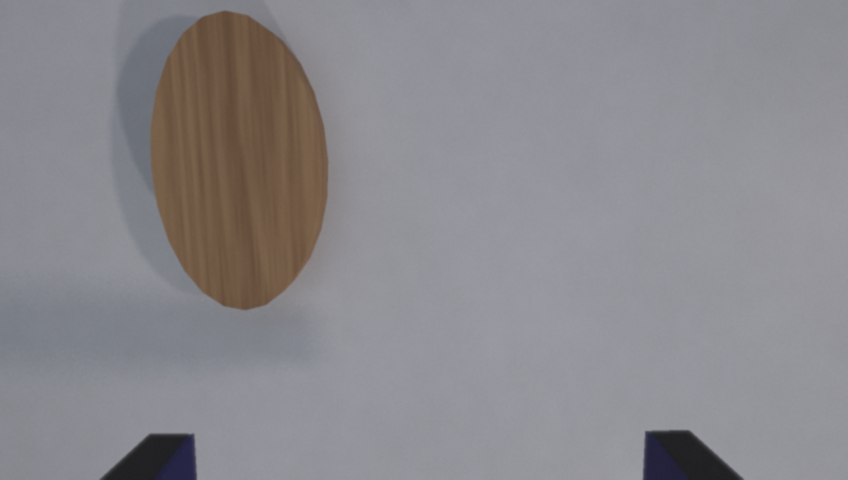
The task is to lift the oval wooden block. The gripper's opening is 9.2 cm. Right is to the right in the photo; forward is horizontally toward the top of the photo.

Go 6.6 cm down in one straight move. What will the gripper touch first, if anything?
Nothing
